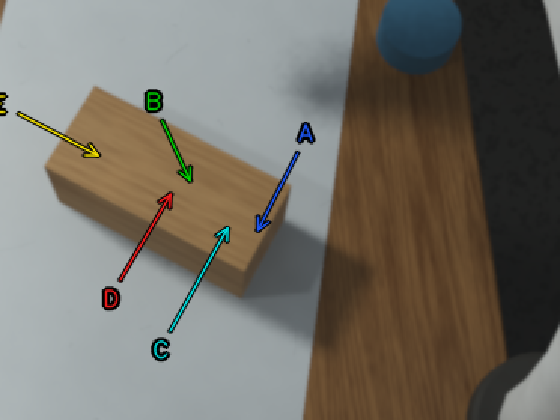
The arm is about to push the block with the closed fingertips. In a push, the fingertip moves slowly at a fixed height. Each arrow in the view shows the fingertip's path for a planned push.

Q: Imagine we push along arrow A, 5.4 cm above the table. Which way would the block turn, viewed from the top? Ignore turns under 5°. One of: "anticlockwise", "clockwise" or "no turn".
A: clockwise
